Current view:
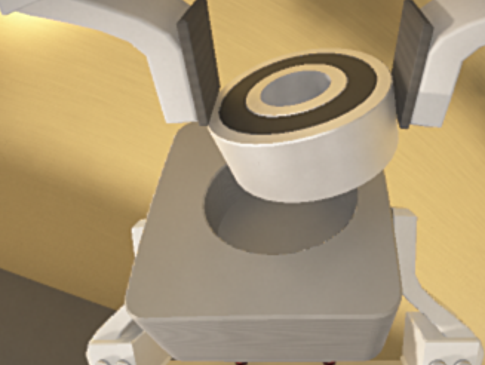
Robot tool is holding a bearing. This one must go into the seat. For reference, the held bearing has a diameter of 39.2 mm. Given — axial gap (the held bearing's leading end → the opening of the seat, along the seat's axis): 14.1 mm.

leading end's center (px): (312,141)
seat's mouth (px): (279,191)
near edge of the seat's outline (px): (283,252)
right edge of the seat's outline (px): (357,185)
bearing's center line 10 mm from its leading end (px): (301,107)
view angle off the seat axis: 45 degrees
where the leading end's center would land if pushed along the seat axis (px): (314,184)
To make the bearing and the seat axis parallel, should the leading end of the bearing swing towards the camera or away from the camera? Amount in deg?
away, 1 degree
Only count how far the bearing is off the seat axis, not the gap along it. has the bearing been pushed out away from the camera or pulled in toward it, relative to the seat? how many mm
pushed out away from the camera, 1.5 mm
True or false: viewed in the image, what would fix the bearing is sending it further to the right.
False
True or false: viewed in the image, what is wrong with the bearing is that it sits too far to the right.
True
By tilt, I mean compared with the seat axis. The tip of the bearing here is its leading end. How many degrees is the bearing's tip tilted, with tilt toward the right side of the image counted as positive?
11°
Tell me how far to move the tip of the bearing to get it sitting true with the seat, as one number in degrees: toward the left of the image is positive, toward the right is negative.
11°
